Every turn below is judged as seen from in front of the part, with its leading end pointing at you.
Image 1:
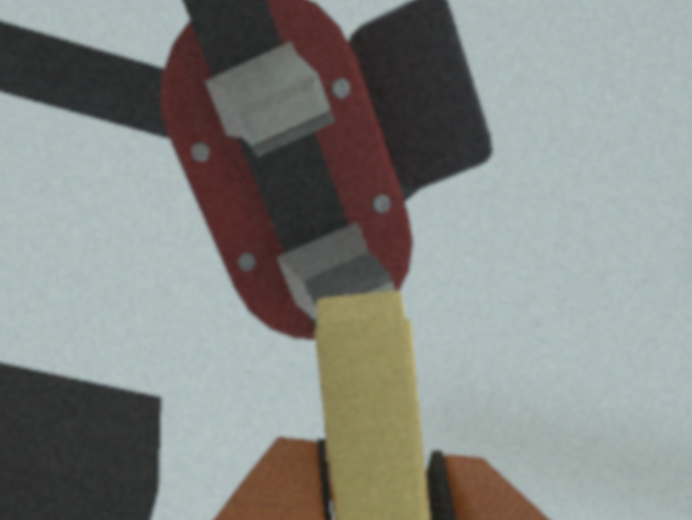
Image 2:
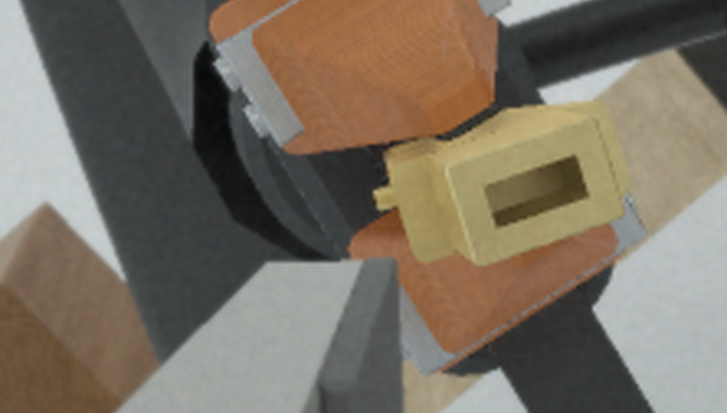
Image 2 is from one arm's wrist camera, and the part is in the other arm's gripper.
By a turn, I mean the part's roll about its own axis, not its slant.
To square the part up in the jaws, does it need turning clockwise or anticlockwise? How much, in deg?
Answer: 13.5° anticlockwise
